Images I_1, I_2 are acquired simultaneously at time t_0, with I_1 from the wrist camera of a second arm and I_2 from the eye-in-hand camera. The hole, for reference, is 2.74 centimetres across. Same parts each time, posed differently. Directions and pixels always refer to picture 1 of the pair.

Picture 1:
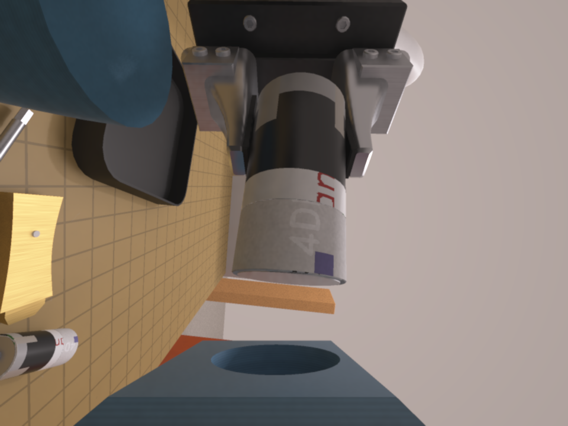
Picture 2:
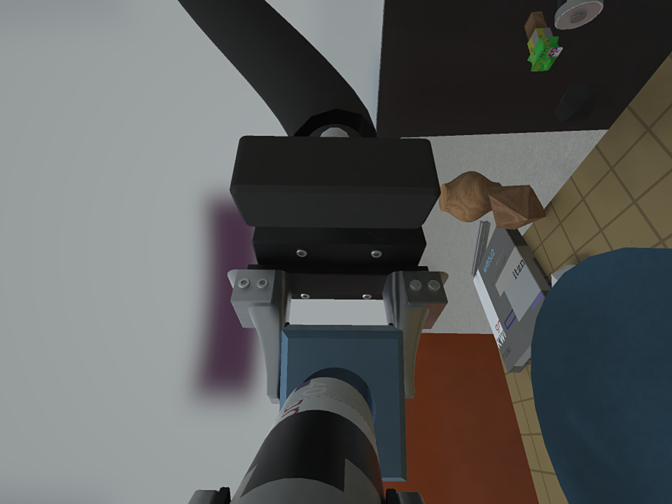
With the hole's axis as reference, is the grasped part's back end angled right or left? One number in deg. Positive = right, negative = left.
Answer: 5
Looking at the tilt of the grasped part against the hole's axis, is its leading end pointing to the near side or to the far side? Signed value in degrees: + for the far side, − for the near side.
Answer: -2
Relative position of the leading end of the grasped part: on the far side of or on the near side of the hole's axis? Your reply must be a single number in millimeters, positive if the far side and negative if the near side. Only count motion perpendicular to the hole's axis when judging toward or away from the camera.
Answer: -2
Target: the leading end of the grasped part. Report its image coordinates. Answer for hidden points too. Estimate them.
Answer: (288, 279)
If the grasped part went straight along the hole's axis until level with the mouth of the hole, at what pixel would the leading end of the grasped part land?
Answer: (289, 358)
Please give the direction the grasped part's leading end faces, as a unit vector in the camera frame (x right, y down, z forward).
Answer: [-0.09, 0.93, -0.35]

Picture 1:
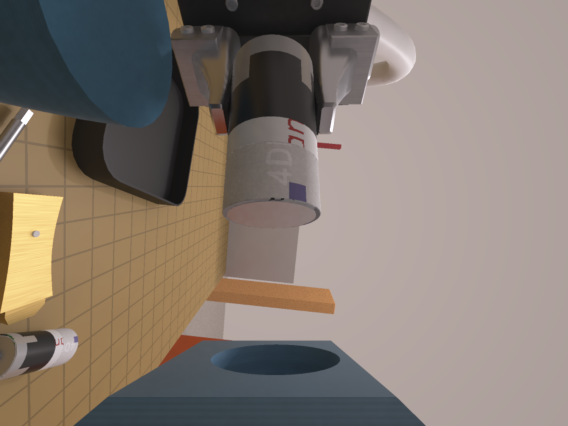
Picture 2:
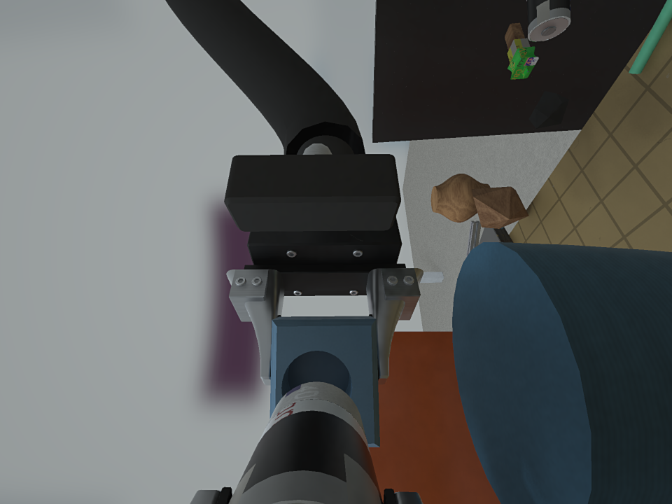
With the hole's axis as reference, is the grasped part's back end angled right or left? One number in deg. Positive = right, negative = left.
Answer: 0
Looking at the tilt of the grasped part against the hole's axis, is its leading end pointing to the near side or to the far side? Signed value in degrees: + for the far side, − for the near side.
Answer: 0
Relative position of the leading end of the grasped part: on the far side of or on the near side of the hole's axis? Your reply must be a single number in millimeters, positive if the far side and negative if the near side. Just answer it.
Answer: 2
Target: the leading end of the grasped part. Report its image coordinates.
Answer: (271, 217)
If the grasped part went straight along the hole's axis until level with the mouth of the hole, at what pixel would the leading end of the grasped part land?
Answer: (270, 354)
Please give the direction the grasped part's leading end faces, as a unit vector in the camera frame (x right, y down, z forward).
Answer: [0.00, 0.95, -0.32]
